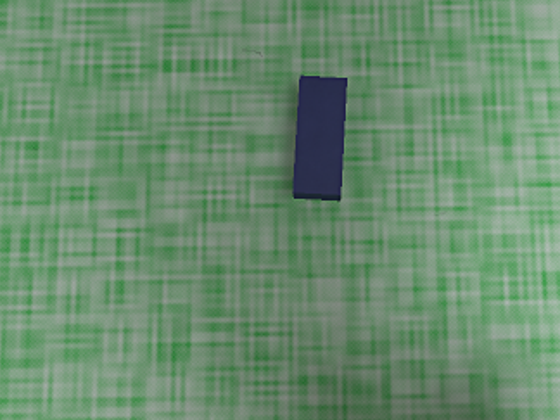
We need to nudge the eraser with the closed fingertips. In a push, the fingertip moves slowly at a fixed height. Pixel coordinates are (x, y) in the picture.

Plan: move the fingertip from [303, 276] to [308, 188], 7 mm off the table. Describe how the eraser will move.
It slides along with almost no turn.
